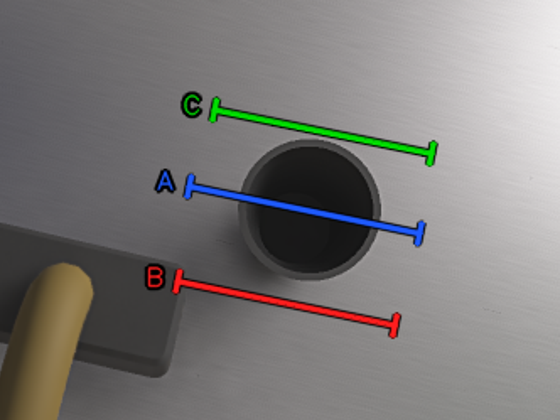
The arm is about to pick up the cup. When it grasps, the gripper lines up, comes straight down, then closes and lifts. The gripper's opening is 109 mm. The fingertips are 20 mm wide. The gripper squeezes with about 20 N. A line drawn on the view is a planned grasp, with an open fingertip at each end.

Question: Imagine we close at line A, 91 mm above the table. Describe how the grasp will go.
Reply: It's held firmly, and lifts cleanly.
